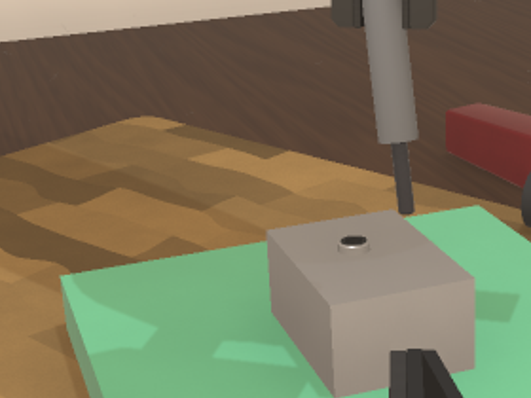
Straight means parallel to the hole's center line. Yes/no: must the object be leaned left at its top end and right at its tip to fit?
no

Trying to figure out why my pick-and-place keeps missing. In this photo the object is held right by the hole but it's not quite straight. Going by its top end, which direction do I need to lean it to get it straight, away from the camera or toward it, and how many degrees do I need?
Toward the camera, 10°

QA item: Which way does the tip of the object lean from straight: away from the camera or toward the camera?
The tip leans 10° toward the camera.

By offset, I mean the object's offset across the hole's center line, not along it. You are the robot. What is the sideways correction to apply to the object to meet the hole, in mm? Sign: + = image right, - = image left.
-13.1 mm

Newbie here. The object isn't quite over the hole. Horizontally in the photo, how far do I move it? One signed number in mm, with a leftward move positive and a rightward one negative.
+13.1 mm

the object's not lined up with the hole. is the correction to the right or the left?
to the left
